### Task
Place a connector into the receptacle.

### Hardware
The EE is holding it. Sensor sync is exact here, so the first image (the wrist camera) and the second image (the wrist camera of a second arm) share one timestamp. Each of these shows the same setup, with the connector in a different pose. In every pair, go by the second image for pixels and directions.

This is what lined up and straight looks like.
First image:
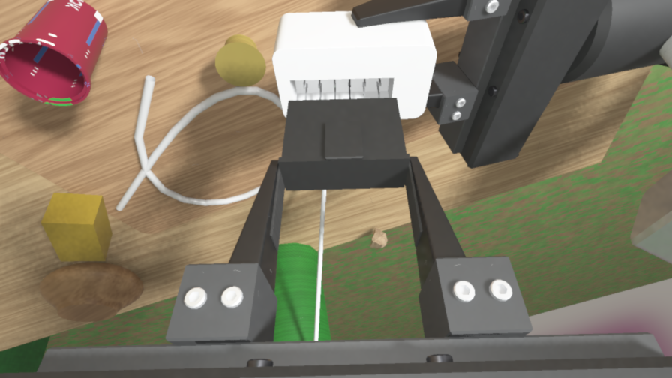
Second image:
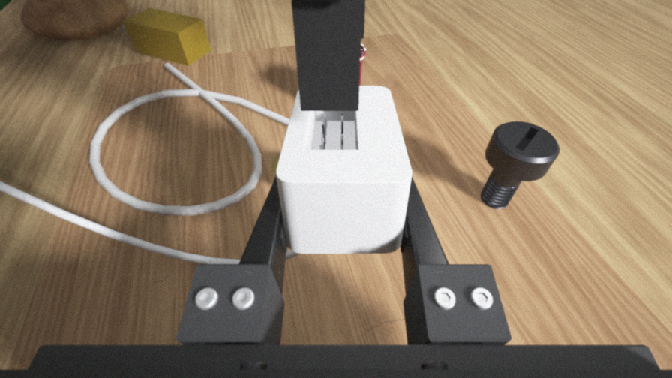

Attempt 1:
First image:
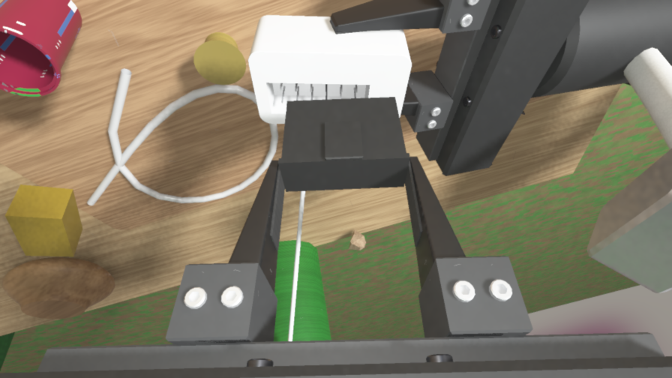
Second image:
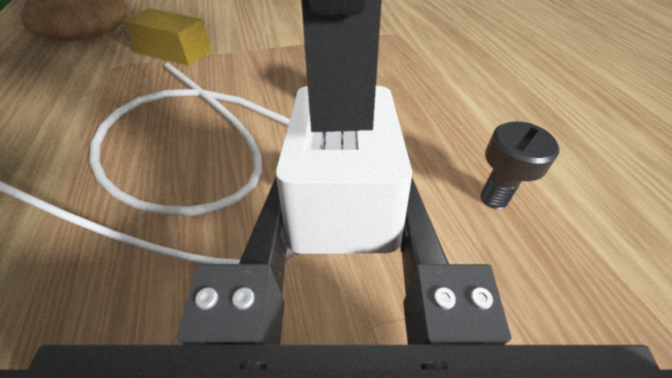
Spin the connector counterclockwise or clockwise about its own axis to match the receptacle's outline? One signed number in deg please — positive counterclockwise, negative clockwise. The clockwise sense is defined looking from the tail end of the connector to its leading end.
-3
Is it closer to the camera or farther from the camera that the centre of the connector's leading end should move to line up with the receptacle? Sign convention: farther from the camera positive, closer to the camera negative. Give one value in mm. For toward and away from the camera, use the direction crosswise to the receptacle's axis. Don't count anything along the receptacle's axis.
9.0
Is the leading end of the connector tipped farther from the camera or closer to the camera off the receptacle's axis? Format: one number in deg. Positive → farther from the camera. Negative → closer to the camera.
1
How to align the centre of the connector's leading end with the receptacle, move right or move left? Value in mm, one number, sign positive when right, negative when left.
-1.8

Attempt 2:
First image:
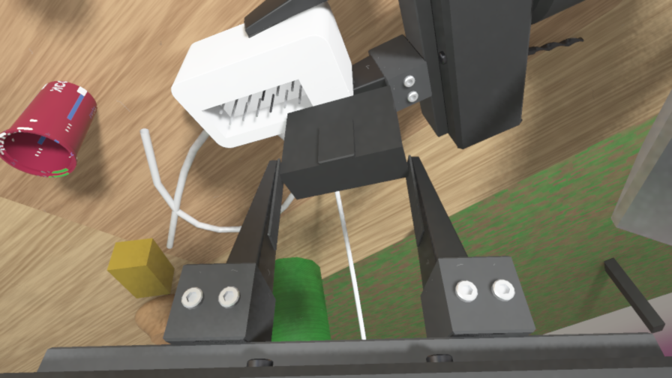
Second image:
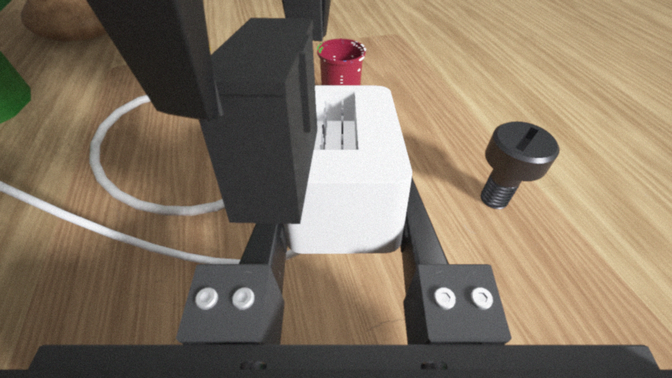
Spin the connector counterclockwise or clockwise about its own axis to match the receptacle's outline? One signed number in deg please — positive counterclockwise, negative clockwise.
2
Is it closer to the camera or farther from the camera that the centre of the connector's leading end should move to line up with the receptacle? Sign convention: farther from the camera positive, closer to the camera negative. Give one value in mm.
27.4
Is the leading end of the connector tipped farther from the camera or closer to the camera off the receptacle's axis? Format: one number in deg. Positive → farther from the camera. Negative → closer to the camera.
0
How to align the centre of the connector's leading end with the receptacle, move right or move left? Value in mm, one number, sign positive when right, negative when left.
15.2
